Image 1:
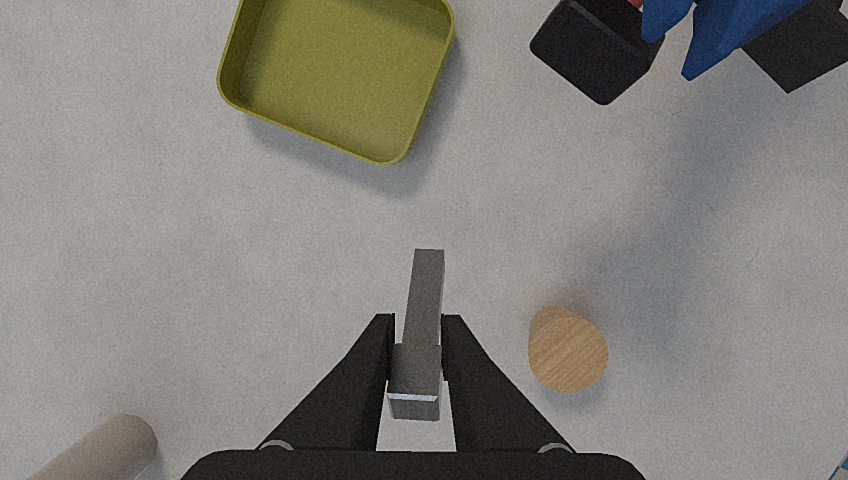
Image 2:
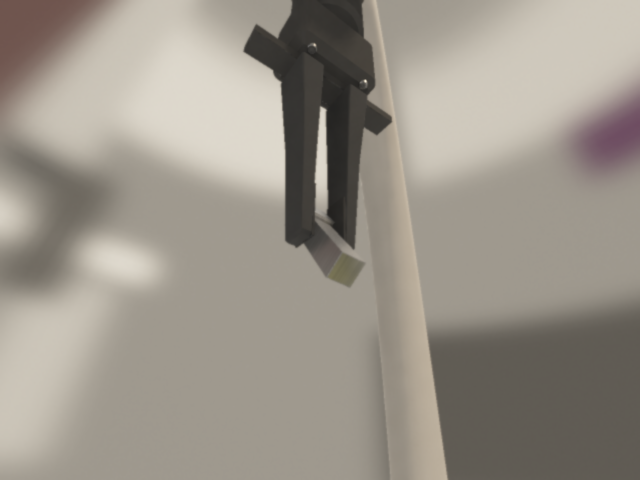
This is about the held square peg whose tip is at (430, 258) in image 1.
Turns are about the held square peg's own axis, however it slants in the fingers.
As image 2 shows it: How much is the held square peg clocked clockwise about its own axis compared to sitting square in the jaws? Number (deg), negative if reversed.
+4
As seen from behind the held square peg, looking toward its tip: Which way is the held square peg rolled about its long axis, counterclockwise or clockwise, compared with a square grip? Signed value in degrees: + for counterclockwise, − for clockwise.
+4
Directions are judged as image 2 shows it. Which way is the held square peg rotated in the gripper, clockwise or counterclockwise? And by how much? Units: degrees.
clockwise, 4 degrees
